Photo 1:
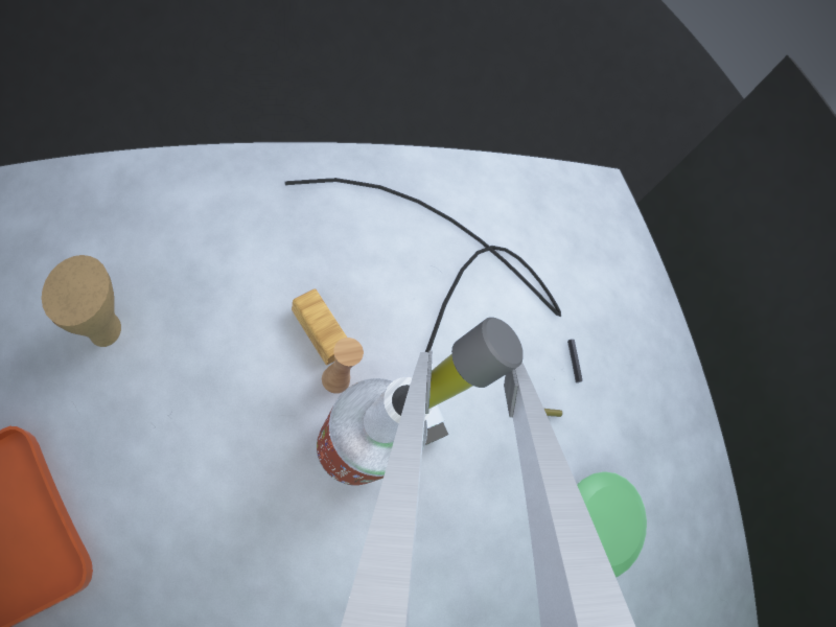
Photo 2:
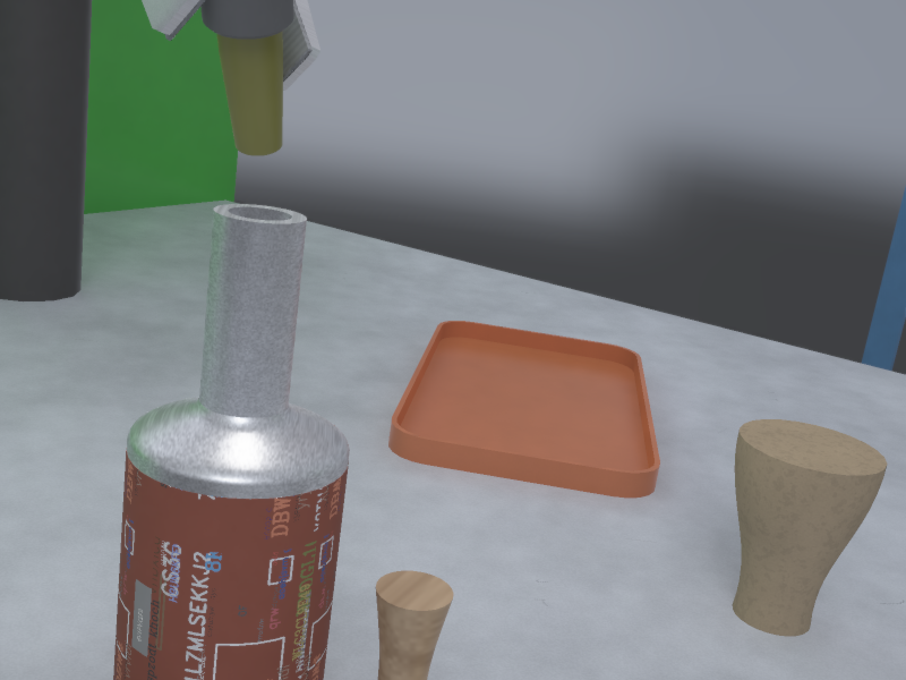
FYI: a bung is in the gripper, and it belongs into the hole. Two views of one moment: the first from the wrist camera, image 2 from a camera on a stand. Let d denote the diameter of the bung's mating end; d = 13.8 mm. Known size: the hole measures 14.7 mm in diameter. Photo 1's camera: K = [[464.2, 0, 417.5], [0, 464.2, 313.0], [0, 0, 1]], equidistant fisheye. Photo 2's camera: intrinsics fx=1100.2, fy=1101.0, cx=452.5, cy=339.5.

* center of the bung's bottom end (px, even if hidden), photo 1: (419, 398)
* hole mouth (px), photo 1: (408, 401)
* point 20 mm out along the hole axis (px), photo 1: (422, 389)
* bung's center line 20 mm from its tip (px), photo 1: (452, 376)
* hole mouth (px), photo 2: (260, 213)
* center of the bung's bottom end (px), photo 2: (259, 143)
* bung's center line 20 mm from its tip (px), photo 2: (252, 63)
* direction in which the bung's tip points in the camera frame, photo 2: [-0.04, 0.76, 0.65]
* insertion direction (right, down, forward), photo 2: [-0.13, 0.95, 0.28]
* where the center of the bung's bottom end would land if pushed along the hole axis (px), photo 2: (253, 211)
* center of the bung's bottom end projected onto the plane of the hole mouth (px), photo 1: (408, 407)
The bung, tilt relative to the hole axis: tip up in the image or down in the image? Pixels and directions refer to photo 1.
down
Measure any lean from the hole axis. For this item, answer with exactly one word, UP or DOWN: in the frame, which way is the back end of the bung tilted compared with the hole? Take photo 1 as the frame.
UP
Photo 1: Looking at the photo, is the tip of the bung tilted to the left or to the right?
To the left.
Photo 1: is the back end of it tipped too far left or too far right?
right
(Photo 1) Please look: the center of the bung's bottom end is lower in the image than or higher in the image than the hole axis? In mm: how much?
2.8 mm lower
